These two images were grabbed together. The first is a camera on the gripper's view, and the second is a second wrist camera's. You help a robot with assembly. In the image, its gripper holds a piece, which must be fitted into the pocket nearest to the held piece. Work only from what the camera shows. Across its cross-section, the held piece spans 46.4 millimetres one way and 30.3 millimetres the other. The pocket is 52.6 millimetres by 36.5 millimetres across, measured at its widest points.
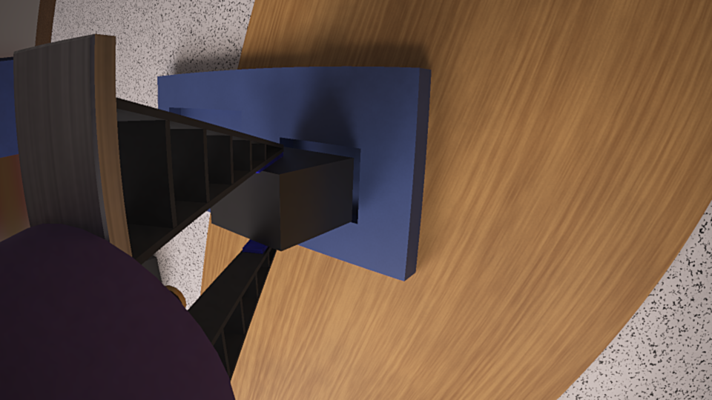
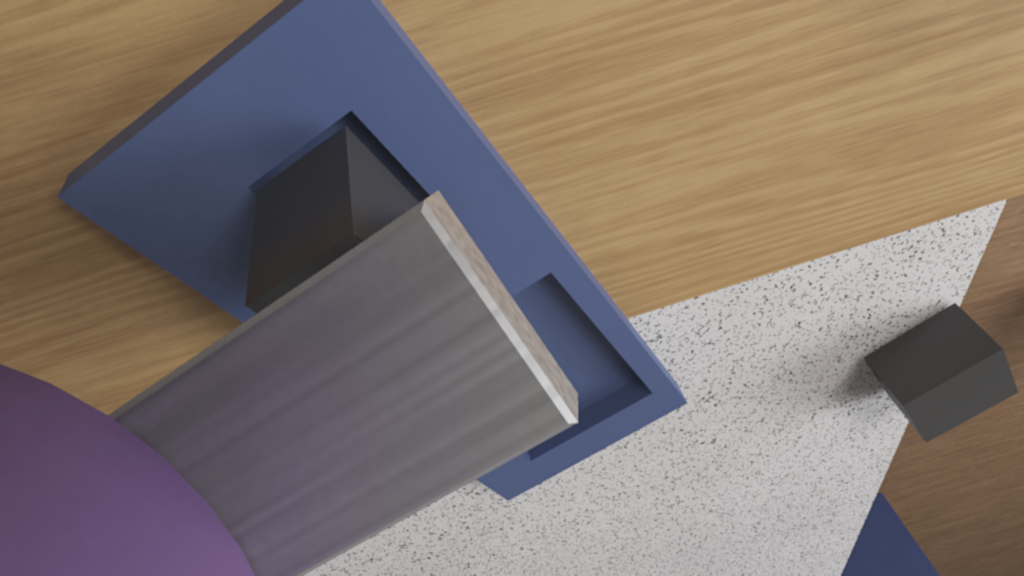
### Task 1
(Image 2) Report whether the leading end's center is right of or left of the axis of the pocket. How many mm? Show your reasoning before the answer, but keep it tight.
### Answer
Leading end at (359, 213), pocket at (363, 211)
Gap along the axis ≈ 4.6 mm
Pushed straight in, it lands at (358, 204)
Its miss has a component of 4.1 px left
Scale that way ≈ 3.53 px/mm
Offset = 4.1 / 3.53 = 1.2 mm
Final answer: 1.2 mm left
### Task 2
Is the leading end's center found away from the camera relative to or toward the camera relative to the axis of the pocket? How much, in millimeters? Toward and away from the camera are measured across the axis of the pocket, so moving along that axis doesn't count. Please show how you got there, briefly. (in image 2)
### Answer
Image 2: leading end at (359, 213), pocket at (363, 211)
Image 1: leading end at (314, 181), pocket at (316, 178)
Let g be the gap along the axis, d the offset away from image 2's camera, and s the offset to the right in image 2
s ≈ -1.2 mm
In image 2 it looks 0.4 mm out along the axis: 0.57 g + 0.82 d = 0.4
In image 1 it looks 1.6 mm across the axis (down is positive): -0.83 d + 0.56 s = 1.6
Solving: g = 4.6 mm, d = -2.7 mm
Final answer: 2.7 mm toward
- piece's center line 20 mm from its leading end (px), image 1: (285, 189)
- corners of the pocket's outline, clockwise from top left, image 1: (279, 137), (360, 148), (357, 224), (280, 202)
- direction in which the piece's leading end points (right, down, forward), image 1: [0.58, -0.21, 0.79]
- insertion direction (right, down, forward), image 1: [0.58, -0.21, 0.79]
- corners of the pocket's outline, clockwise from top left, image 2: (247, 187), (351, 110), (465, 233), (373, 294)
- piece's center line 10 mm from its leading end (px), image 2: (361, 234)
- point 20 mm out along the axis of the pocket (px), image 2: (367, 254)
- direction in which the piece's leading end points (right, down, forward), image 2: [-0.22, -0.66, 0.72]
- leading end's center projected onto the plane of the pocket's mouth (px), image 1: (320, 180)
